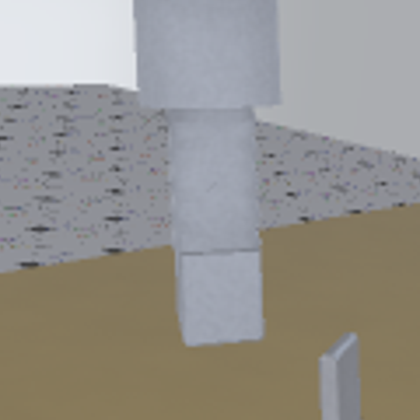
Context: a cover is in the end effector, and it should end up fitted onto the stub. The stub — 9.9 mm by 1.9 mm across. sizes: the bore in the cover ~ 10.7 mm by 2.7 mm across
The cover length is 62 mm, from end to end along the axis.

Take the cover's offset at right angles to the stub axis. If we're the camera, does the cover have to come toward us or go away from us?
toward us

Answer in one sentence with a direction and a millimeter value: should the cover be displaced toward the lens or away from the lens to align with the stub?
It should be displaced 8.6 mm toward the lens.

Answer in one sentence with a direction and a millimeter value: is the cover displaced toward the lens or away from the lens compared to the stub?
It is displaced 8.6 mm away from the lens.

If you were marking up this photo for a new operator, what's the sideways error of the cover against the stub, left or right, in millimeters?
Left, 12.5 mm

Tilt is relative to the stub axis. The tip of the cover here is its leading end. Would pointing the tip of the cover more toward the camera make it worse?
Yes
